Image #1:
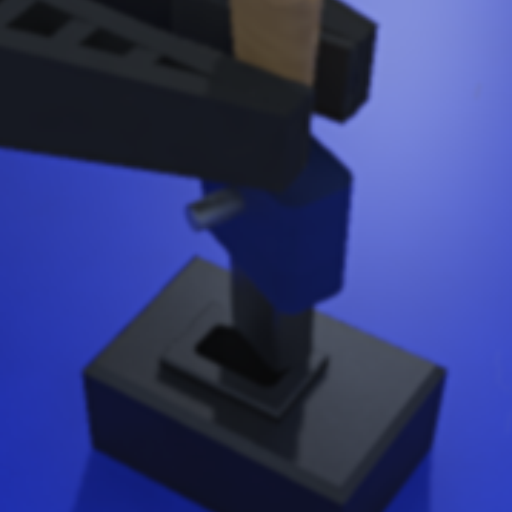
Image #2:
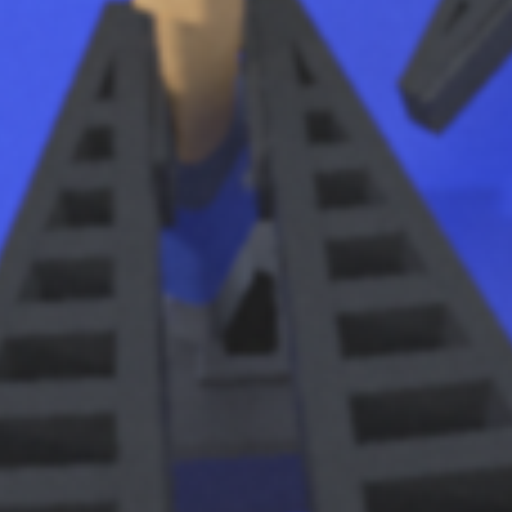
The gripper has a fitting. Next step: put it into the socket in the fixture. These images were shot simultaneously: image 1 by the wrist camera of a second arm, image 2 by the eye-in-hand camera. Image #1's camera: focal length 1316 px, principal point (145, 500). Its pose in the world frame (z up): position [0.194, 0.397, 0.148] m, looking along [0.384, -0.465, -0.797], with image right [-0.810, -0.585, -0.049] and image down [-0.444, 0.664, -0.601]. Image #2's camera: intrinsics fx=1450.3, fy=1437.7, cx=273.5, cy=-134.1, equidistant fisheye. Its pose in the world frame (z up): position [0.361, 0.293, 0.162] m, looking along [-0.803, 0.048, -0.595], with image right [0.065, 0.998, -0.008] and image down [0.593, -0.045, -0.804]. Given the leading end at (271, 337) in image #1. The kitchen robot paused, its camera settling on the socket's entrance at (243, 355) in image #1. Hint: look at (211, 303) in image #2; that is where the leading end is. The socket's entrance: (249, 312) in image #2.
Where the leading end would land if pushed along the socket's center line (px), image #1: (271, 338)
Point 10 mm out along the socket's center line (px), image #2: (247, 262)
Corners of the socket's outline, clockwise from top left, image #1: (217, 320), (299, 359), (271, 391), (189, 351)
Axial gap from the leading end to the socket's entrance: 0.2 mm
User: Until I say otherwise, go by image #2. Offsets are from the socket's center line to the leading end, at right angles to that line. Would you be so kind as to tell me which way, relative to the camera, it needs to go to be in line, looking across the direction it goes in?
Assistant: Toward the camera
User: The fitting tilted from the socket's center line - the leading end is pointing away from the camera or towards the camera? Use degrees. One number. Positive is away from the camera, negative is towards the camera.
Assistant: 1
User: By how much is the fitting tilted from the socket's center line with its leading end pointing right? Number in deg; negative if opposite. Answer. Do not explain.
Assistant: -1
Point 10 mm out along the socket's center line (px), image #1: (244, 300)
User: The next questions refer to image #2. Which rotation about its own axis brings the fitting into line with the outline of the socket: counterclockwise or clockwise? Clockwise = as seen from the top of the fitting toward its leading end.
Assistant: Counterclockwise
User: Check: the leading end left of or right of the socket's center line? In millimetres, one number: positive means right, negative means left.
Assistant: -4.5
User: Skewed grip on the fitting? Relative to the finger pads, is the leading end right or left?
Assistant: Left
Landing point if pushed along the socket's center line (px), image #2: (211, 304)
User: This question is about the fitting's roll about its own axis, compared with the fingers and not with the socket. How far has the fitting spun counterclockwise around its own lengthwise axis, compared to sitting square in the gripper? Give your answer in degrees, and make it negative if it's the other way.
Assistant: -27
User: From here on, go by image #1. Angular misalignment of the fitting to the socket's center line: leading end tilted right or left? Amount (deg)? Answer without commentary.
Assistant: Right, 1°
